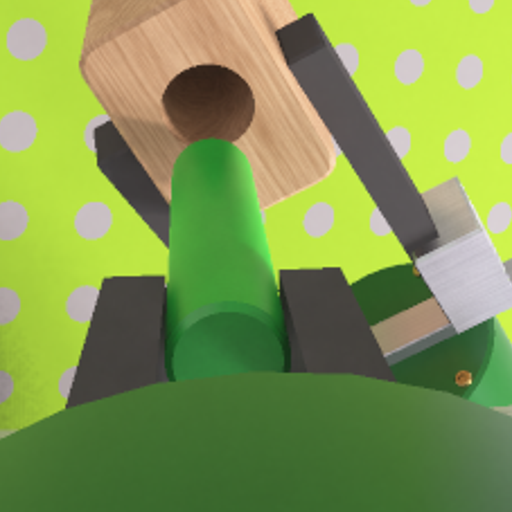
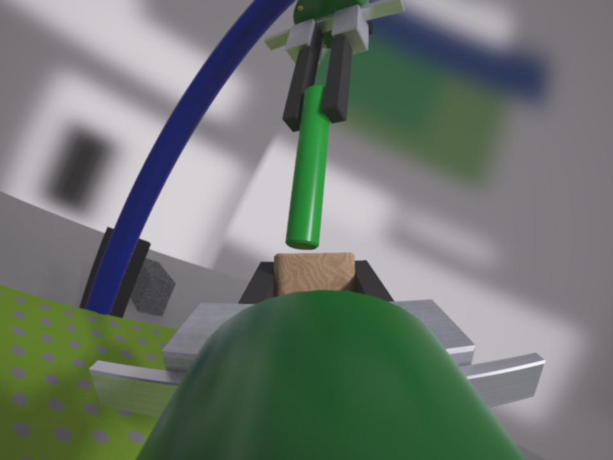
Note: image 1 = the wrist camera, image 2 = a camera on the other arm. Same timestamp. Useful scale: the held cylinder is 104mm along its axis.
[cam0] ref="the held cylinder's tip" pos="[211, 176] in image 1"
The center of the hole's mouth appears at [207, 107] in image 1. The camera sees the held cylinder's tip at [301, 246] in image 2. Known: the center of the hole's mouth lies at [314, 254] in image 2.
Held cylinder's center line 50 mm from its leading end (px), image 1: [217, 244]
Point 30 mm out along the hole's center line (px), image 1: [211, 169]
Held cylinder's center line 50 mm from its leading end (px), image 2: [310, 162]
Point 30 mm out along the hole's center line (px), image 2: [313, 202]
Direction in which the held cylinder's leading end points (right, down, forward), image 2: [-0.10, 0.95, -0.30]
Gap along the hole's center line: 4.0 mm
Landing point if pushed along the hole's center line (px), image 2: [301, 254]
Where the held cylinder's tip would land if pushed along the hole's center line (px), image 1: [211, 167]

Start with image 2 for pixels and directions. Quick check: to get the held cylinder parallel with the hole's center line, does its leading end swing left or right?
Right

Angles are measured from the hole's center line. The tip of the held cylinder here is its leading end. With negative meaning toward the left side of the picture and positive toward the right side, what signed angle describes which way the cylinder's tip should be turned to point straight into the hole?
+6°

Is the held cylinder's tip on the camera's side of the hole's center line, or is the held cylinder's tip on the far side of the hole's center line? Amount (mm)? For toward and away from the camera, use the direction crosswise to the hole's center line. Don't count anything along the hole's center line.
Camera's side, 13.6 mm

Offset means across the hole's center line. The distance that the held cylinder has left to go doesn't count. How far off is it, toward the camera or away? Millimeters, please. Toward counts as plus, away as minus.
+13.6 mm

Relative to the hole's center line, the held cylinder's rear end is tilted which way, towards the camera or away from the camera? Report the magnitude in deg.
Away, 12 degrees

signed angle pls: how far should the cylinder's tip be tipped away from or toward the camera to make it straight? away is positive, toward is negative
+12°
